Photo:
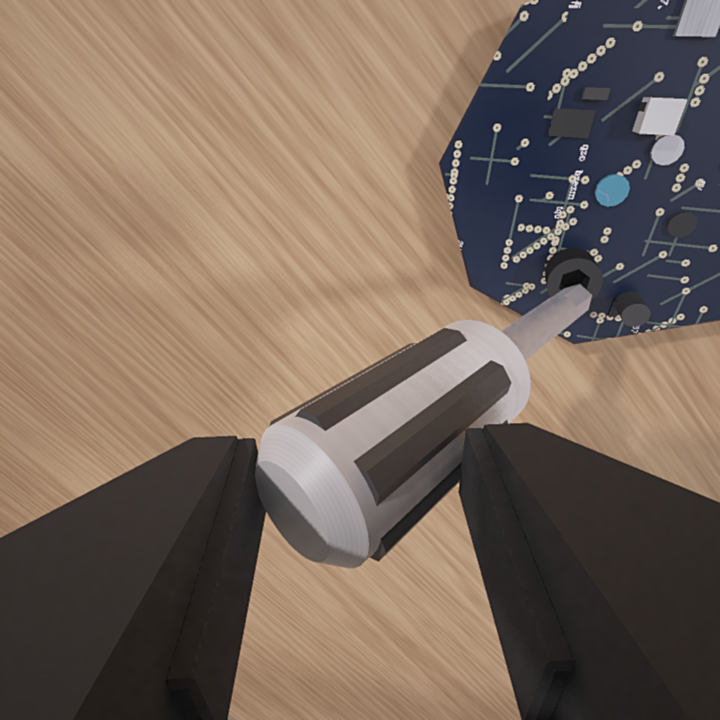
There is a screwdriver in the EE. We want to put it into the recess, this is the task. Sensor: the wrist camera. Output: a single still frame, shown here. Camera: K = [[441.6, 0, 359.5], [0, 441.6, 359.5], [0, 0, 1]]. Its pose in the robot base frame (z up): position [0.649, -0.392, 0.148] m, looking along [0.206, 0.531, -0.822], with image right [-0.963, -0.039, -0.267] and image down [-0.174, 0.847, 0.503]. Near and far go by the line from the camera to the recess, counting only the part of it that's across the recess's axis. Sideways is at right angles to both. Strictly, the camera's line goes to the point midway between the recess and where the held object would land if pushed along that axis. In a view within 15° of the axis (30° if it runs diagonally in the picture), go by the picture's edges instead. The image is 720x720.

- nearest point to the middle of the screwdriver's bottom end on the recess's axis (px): [583, 308]
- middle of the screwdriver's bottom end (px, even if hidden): [576, 298]
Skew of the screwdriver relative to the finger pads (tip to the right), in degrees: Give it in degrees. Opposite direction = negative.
45
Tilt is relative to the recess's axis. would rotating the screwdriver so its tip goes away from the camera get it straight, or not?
no
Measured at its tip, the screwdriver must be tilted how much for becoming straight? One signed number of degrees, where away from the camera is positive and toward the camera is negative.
-15°
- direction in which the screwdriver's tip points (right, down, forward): [0.69, -0.37, 0.62]
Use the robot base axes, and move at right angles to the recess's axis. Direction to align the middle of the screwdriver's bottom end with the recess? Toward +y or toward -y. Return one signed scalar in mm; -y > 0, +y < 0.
-2.3
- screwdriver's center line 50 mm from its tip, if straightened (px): [624, 433]
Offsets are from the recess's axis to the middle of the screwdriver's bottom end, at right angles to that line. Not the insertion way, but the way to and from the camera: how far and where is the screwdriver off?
3.1 mm too close to the camera
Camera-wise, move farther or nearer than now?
Farther
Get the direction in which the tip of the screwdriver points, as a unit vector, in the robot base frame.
[-0.47, -0.01, -0.88]
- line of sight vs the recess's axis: 23°
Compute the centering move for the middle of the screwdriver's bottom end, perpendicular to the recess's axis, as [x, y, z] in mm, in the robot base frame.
[-2.1, 2.3, 0.0]
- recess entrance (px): [574, 283]
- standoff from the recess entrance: 16.8 mm
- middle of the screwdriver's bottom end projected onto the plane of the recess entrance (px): [568, 274]
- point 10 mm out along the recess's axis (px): [579, 297]
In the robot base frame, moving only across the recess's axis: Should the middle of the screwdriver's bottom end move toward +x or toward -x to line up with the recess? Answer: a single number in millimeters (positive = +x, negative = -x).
-2.1
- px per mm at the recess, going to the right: 4.2
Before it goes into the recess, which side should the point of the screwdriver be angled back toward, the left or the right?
It should be angled back toward the left.
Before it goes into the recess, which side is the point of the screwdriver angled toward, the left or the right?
It's angled toward the right.
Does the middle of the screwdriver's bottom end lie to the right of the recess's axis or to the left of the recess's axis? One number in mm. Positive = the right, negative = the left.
-0.6
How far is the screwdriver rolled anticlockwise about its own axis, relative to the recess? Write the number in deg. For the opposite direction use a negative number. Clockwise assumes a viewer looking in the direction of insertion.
4
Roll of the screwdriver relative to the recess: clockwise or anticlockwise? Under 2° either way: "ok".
anticlockwise
